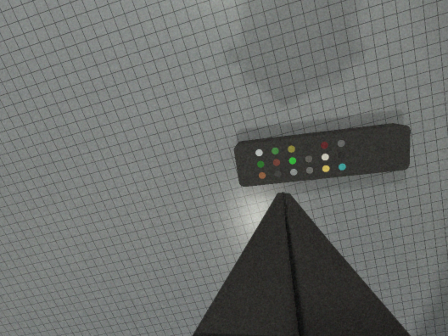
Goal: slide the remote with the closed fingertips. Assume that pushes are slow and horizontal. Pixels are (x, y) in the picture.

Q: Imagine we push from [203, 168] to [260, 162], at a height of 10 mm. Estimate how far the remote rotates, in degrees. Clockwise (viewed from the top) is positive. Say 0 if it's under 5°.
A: 0

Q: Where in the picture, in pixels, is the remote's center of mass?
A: [318, 155]
